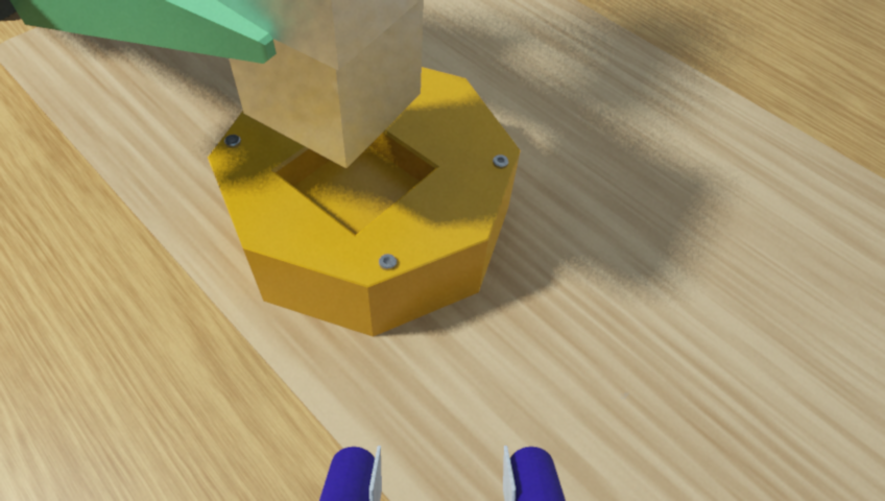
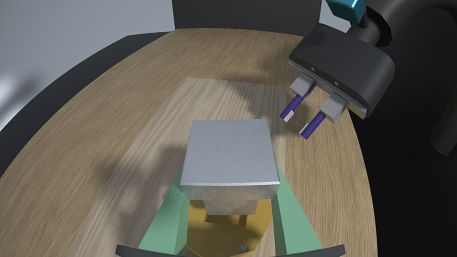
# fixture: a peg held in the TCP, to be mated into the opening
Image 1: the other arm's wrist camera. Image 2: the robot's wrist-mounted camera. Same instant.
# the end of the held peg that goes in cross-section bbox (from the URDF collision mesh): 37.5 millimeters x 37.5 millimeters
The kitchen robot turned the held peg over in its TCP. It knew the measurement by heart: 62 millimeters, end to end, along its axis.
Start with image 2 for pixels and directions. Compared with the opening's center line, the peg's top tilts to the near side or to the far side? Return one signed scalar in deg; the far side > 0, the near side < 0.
0
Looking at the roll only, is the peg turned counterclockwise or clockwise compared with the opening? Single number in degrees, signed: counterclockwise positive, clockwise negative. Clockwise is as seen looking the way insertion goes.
9
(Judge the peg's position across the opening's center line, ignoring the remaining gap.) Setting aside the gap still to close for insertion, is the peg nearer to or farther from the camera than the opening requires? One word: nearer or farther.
nearer
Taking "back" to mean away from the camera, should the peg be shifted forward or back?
back
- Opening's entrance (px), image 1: [356, 168]
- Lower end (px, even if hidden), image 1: [334, 106]
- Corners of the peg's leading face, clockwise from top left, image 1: [250, 115], [325, 53], [415, 97], [345, 166]
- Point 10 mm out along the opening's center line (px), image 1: [353, 148]
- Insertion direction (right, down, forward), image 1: [-0.04, 0.56, 0.83]
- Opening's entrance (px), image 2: [227, 206]
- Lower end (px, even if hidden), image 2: [231, 195]
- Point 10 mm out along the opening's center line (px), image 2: [227, 201]
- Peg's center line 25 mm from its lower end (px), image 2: [230, 179]
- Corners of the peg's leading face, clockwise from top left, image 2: [211, 178], [250, 177], [253, 213], [209, 213]
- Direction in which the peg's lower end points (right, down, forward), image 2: [0.03, 0.74, 0.67]
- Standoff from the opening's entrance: 29.4 mm
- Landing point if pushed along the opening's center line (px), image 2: [231, 208]
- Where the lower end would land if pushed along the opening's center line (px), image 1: [343, 171]
